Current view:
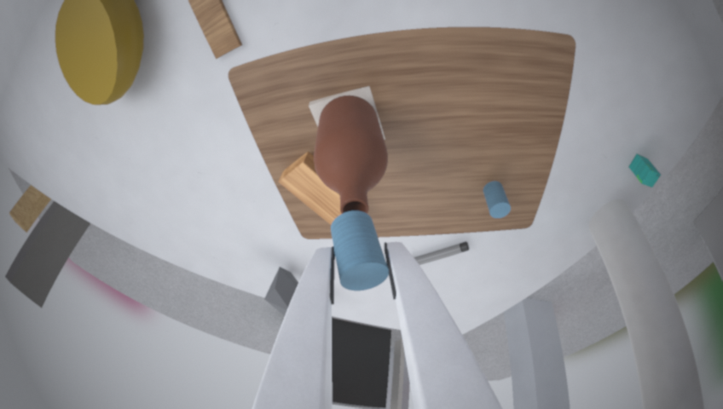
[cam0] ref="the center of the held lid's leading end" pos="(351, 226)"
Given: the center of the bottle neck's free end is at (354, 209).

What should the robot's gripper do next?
Tilt the held lid's back end 8 degrees left, pivoting on its leading end. Move the held lid 1.7 mm right and 2.1 mm closer to the camera. Then guide it straight on.
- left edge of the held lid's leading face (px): (330, 229)
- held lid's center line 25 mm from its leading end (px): (363, 272)
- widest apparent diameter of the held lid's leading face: 43 px
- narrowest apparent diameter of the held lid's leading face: 29 px
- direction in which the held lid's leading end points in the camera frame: [-0.20, -0.65, 0.73]
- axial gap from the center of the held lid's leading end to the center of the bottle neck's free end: 8.2 mm
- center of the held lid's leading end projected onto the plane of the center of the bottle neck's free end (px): (351, 213)
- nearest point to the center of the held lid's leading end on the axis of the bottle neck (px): (355, 222)
